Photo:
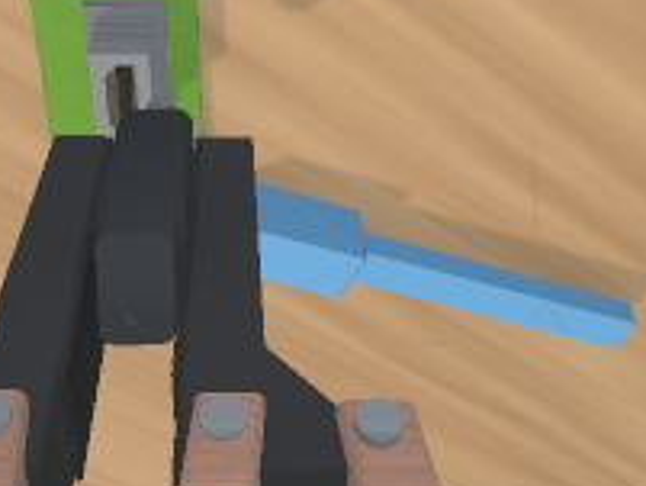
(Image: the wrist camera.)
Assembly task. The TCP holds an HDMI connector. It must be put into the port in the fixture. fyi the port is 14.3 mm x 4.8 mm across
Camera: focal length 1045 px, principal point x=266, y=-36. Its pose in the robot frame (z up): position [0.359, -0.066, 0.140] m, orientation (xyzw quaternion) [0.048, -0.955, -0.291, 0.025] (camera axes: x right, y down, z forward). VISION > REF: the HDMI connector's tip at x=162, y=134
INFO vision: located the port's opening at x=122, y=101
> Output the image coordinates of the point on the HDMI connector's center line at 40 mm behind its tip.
x=136, y=286

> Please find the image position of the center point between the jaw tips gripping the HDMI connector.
x=157, y=189

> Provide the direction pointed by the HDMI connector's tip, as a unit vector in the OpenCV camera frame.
[-0.02, -0.27, 0.96]

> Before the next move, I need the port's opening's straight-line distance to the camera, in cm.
16.8 cm

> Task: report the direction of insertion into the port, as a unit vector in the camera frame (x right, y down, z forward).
[-0.02, -0.56, 0.83]

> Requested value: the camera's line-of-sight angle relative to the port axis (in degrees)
42 degrees

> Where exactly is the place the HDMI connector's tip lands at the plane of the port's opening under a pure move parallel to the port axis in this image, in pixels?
x=165, y=96

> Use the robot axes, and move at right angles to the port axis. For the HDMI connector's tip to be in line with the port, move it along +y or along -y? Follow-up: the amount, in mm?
+y, 1.6 mm

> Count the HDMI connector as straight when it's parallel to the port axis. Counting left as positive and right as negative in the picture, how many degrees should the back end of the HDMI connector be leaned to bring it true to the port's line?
-2°

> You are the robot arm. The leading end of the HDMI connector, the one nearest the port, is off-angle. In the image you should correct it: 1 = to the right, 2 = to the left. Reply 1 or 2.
2

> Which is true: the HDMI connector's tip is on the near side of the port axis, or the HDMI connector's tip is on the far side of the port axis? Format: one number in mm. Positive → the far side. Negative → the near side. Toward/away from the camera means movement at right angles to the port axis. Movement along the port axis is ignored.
-1.9

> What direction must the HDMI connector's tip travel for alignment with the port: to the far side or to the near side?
Far side

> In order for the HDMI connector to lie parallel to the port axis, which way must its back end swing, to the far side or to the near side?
Far side

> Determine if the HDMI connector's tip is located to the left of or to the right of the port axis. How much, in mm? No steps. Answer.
Right, 6.6 mm

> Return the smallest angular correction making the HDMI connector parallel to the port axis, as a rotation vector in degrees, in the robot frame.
[-18, -2, 0]

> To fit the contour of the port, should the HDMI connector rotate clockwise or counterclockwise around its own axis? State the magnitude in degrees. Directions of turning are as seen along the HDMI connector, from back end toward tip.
0 degrees

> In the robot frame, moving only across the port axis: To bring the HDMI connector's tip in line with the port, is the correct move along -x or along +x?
+x

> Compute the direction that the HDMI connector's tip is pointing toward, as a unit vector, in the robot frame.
[-0.03, 0.31, -0.95]

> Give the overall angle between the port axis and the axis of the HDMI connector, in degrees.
18 degrees
